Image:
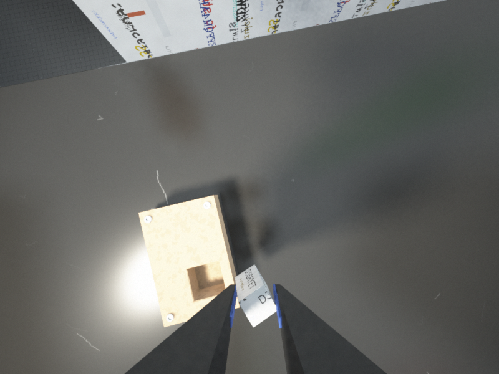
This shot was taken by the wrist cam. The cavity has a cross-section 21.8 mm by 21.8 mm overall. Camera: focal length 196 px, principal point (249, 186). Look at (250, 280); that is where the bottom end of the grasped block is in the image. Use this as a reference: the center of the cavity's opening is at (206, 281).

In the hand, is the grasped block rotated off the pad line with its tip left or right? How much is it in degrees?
9 degrees left

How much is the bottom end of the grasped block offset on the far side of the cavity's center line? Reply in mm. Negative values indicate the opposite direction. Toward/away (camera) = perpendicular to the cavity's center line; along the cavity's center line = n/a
-4.7

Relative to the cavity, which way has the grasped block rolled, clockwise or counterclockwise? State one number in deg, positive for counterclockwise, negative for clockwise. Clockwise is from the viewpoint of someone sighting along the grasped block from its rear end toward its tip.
+18

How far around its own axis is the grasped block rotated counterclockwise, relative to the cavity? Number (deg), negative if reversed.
+18

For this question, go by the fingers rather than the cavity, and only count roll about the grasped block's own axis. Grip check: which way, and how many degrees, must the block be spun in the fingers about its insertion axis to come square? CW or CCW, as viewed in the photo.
CW 30°

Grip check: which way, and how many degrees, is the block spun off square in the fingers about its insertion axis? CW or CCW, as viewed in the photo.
CCW 30°
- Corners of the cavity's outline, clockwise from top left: (186, 269), (219, 260), (226, 293), (194, 301)
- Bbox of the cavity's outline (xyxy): [186, 260, 226, 301]
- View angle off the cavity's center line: 25 degrees
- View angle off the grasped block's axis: 25 degrees
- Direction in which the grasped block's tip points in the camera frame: [-0.13, 0.04, 0.99]
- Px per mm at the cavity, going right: 1.5
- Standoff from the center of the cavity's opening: 1.6 mm
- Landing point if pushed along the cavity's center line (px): (250, 279)
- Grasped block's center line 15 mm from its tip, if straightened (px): (251, 292)
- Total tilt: 5 degrees
